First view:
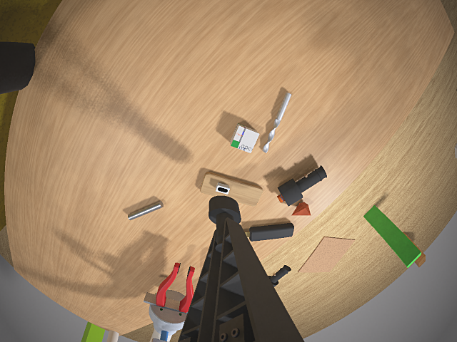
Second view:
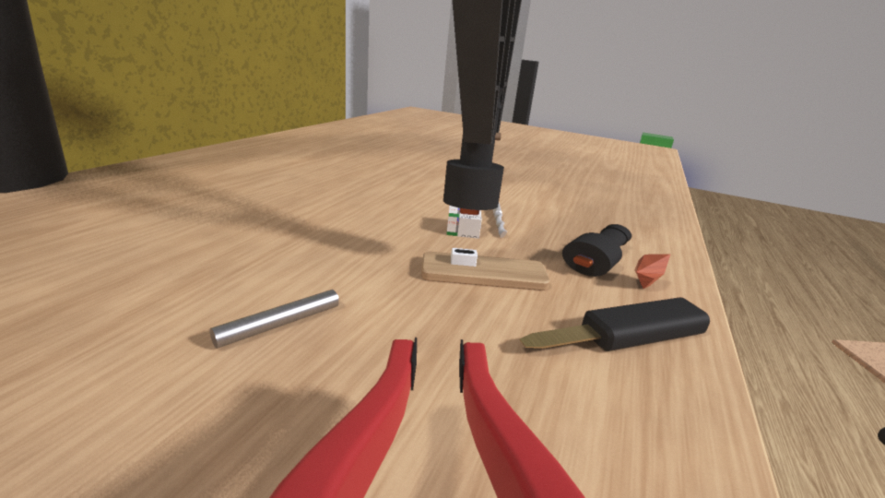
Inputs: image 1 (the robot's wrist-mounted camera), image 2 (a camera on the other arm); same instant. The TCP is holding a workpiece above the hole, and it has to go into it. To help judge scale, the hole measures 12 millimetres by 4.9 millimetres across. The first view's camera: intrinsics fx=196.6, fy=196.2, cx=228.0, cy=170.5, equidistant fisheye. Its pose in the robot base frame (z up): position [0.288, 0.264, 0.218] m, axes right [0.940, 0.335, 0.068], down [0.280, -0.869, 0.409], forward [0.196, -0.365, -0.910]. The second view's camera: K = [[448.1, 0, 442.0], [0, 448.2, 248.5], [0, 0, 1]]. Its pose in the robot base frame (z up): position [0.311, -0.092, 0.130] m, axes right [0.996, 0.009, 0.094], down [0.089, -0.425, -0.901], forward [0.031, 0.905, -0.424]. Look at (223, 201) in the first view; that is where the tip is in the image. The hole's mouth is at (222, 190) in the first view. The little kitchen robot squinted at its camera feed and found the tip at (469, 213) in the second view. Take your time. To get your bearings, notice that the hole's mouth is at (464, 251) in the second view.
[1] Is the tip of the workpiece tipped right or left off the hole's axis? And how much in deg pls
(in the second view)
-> 0 degrees
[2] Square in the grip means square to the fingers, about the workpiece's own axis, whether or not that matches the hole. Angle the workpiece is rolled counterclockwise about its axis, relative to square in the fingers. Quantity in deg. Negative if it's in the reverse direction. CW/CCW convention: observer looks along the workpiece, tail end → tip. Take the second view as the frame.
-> 17
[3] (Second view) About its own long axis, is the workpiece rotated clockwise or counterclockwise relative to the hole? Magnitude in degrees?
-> 0 degrees
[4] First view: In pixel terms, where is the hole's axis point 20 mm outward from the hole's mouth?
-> (223, 198)
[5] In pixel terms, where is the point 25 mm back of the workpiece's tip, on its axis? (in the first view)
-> (224, 215)
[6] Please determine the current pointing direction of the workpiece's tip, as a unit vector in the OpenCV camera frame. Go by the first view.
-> [-0.07, -0.41, 0.91]
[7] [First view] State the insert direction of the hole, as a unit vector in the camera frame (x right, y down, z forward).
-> [-0.07, -0.41, 0.91]
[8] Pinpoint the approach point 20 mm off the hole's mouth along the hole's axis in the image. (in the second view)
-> (468, 221)
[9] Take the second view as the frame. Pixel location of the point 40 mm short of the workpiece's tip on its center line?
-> (477, 145)
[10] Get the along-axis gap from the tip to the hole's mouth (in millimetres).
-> 25.0 mm
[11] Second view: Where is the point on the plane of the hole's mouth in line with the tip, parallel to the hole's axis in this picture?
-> (464, 251)
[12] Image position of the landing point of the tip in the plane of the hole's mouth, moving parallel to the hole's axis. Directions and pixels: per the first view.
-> (222, 190)
